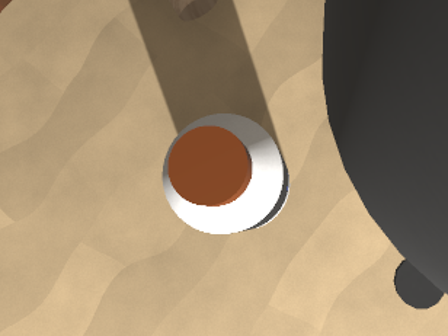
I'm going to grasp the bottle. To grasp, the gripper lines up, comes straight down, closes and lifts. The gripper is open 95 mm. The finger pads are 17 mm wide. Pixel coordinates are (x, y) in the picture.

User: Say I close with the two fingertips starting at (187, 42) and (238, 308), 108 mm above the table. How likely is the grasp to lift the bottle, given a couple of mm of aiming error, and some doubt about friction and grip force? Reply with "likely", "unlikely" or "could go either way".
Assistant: could go either way
